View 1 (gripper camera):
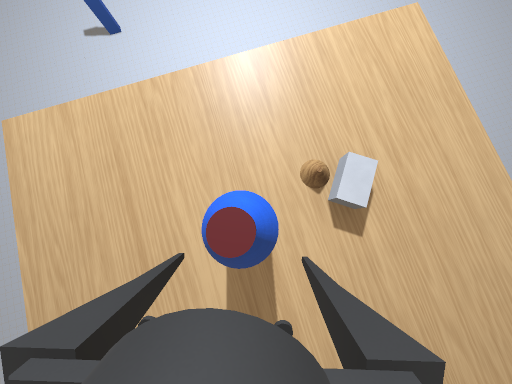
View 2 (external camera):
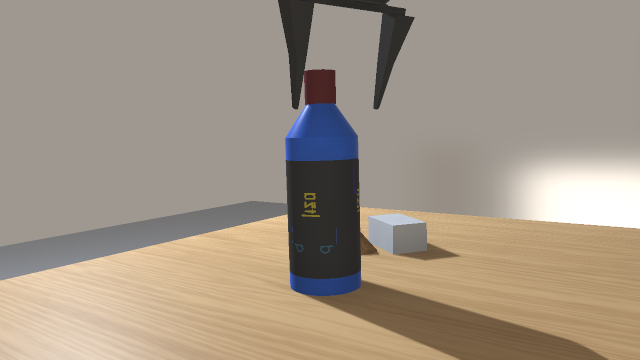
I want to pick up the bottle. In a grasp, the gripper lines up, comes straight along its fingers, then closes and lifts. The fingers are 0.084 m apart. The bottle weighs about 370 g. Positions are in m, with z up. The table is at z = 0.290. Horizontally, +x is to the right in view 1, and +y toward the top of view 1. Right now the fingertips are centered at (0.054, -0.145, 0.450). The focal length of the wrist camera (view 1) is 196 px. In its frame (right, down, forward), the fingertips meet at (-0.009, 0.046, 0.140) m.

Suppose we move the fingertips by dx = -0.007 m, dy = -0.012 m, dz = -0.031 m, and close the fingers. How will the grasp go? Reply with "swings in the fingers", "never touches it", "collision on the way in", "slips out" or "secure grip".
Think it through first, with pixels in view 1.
Open fingertips: (188, 263) and (285, 266)
Their height above the table: 0.129 m
Way in: clear.
The fingers overlap it by 0.008 m from their tips.
They meet a corner or a slope.
That's too steep for friction to hold.
Answer: slips out

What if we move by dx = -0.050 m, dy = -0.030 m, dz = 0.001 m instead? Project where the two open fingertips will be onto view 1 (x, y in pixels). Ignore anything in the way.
(109, 299) and (230, 303)

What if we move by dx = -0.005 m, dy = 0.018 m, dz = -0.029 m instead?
(192, 228) and (288, 230)

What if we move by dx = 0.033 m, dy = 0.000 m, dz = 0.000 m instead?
(229, 255) and (347, 258)

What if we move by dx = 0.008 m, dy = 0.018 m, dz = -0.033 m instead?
(208, 228) and (302, 231)

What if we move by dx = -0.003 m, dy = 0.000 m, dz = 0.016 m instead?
(170, 259) and (302, 263)

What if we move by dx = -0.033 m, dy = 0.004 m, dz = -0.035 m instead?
(161, 244) and (255, 246)

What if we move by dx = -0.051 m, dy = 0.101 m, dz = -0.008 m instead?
(134, 128) and (234, 131)

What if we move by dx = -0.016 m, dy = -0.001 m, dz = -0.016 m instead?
(172, 253) and (277, 256)
